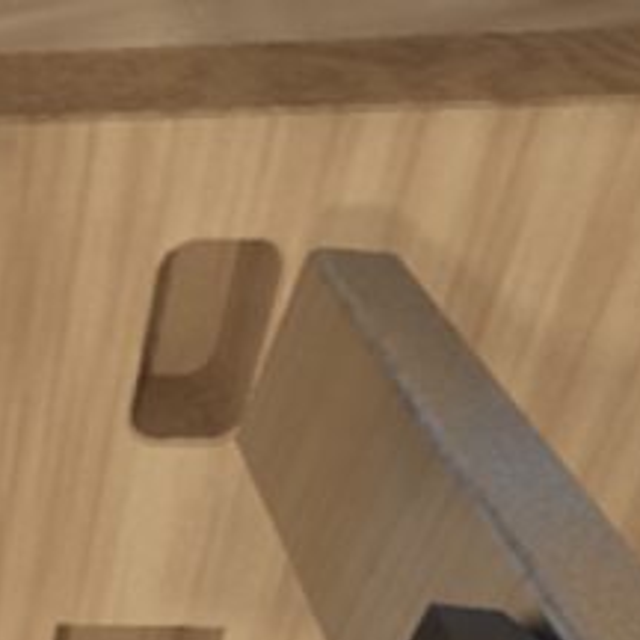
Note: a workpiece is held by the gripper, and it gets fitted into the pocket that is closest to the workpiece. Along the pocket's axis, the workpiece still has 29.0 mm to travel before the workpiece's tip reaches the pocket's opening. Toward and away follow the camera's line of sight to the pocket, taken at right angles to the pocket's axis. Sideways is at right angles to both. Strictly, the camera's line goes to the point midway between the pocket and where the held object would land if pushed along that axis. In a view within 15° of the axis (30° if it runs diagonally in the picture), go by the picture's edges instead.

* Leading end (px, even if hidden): (311, 352)
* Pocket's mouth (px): (204, 346)
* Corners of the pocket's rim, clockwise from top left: (164, 242), (292, 239), (239, 441), (125, 442)
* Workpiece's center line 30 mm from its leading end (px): (436, 560)
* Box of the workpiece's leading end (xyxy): [237, 250, 393, 445]
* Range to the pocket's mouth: 15.9 cm
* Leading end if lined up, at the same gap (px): (273, 494)
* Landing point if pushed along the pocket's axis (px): (231, 218)

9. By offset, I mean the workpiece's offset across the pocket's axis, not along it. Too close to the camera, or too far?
Too close.

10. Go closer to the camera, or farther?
Farther.

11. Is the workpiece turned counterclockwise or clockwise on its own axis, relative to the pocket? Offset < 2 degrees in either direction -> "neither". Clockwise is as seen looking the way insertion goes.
Clockwise

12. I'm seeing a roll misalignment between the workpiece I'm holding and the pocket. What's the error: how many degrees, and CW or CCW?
7° CW

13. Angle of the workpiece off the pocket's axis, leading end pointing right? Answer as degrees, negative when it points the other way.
0

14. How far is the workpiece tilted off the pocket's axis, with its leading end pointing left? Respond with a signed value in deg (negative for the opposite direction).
0

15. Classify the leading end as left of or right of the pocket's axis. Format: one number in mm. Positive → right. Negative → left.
7

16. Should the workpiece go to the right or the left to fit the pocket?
It should go to the left.
